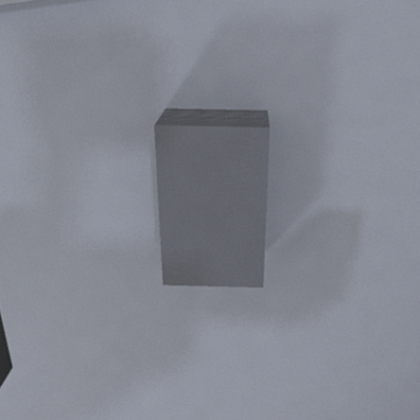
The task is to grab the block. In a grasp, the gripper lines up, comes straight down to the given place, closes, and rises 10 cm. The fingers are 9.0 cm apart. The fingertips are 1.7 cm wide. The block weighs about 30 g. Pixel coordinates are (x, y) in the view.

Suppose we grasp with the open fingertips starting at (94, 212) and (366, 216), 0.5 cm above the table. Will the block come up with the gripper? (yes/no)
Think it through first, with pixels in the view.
Way in: clear.
The fingers overlap it by 1.5 cm from their tips.
Width at the pads: 3.2 cm
Once gripped, the pads press on it head-on.
Weight: about 30 g
Center of mass: (214, 198), 0.8 cm horizontally from the middle of where it's gripped
The pads can hold that.
Answer: yes
